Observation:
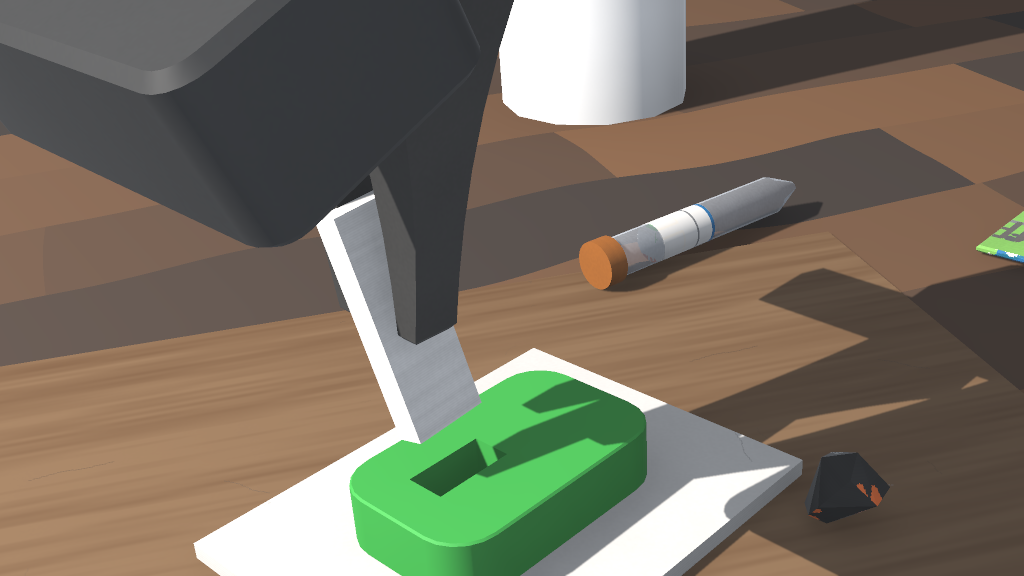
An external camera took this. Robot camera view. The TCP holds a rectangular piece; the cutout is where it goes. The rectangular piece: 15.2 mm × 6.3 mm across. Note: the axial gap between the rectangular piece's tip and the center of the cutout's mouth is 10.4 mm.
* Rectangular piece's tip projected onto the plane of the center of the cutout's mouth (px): (446, 467)
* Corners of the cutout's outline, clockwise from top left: (409, 479), (475, 438), (507, 454), (440, 496)
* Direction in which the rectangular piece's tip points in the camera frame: [0.31, 0.90, 0.31]
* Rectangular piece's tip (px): (441, 420)
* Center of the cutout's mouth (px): (458, 466)
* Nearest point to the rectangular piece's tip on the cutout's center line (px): (454, 420)
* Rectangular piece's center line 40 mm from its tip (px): (366, 222)
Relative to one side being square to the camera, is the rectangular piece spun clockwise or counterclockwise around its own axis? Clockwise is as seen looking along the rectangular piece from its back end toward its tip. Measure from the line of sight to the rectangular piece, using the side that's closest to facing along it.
Counterclockwise
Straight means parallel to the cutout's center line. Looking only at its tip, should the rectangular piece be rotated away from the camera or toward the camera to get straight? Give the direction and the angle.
Away from the camera, 9.2°
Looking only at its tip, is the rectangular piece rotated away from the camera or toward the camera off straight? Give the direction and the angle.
Toward the camera, 9.2°
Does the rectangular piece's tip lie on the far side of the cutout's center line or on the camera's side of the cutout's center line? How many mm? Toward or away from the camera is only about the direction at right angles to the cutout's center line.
0 mm
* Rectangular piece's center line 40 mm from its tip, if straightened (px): (420, 222)
